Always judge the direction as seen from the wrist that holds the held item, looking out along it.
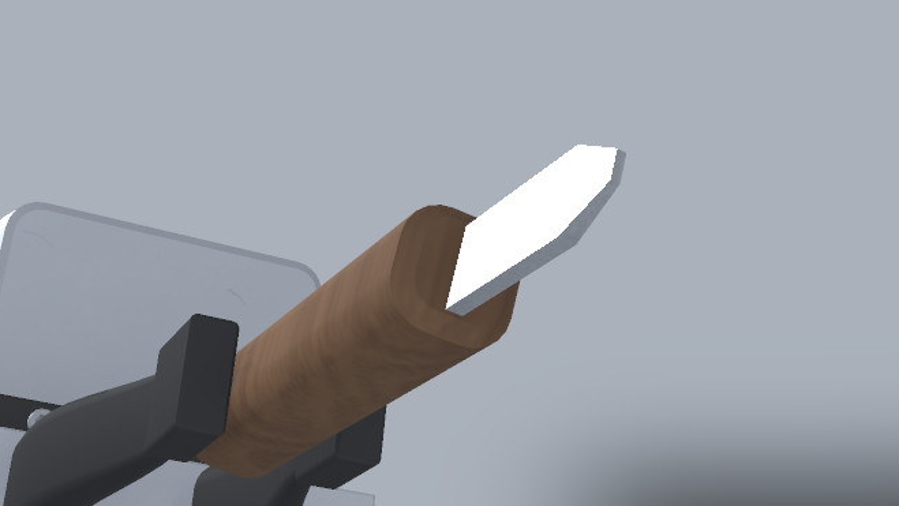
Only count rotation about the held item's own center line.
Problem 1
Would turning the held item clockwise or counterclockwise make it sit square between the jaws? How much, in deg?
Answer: clockwise, 8 degrees
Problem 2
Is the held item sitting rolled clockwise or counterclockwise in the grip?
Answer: counterclockwise
